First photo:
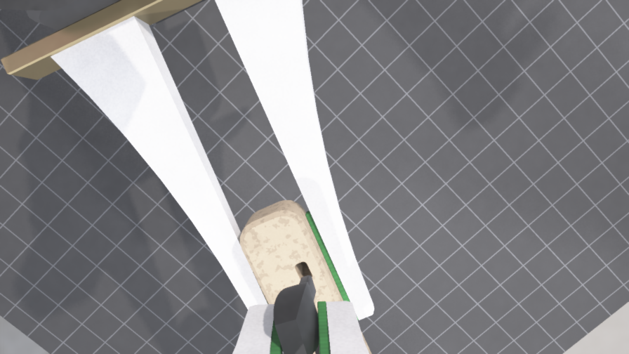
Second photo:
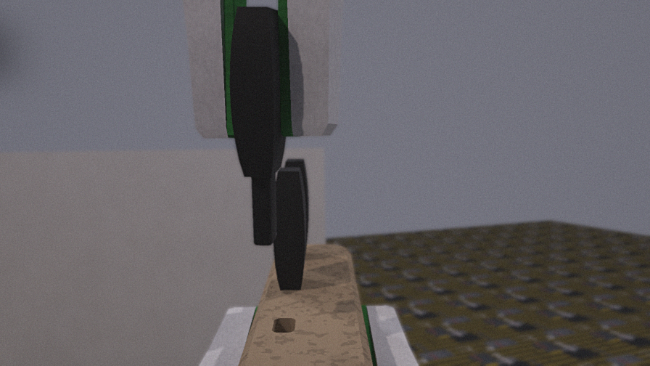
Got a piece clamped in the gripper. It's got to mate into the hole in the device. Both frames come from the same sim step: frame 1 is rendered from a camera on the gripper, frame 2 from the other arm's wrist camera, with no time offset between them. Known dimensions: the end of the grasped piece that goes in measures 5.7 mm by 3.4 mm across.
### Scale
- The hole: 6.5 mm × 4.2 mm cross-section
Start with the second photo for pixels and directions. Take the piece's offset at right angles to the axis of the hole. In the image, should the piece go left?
No
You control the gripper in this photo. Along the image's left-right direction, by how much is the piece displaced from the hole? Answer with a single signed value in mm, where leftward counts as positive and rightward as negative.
+3.0 mm
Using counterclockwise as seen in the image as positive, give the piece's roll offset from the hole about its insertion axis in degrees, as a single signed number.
-7
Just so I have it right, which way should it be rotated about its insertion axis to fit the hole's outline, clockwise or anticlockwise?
Anticlockwise
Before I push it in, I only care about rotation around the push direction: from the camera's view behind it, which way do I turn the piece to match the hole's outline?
Counterclockwise
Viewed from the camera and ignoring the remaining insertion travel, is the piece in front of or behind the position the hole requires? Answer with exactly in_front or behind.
in_front
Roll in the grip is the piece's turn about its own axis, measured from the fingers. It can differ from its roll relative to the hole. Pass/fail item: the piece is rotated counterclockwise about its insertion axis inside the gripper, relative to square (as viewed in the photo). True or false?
True
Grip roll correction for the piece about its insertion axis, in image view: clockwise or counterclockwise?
clockwise
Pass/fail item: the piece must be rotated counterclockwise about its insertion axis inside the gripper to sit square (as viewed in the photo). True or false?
False
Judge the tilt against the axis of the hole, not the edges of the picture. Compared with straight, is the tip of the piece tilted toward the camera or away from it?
The tip is tilted 7° away from the camera.
